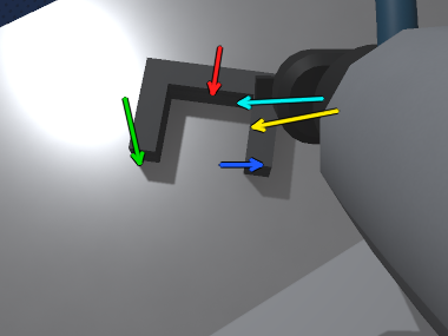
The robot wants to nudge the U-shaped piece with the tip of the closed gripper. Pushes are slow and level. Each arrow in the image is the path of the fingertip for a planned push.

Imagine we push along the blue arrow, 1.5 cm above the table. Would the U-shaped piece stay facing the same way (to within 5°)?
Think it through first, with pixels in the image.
The push goes from [221, 164] to [260, 164].
In the image, it goes mostly right.
The center of mass is at [209, 107].
The push's line passes below the center of mass.
Pushing right, below the center of mass, turns it counterclockwise.
Answer: No.
